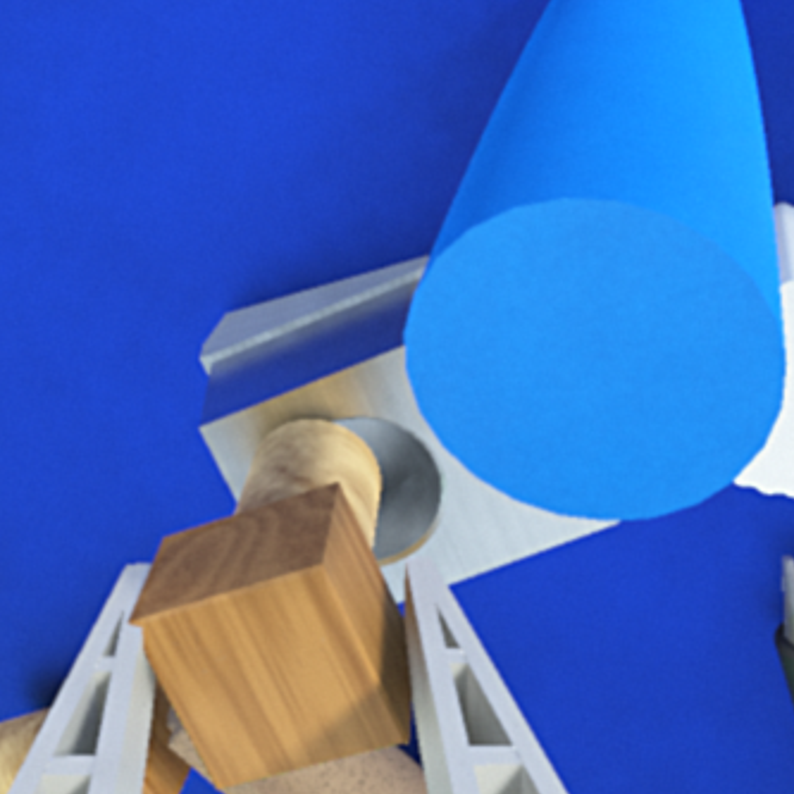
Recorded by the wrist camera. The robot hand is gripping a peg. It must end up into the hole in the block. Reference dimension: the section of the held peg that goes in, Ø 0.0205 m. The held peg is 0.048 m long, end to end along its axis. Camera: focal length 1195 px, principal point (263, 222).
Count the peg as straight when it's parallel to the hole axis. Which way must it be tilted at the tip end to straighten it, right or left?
left
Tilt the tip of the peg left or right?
Left
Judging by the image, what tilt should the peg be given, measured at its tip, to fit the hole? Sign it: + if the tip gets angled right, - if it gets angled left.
-7°
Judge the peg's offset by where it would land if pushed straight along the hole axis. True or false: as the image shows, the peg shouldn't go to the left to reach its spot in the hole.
True
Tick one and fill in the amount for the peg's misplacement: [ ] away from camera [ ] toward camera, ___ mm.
Toward camera, 4.0 mm
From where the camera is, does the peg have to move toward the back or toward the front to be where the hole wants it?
back
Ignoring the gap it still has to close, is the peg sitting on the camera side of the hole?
Yes
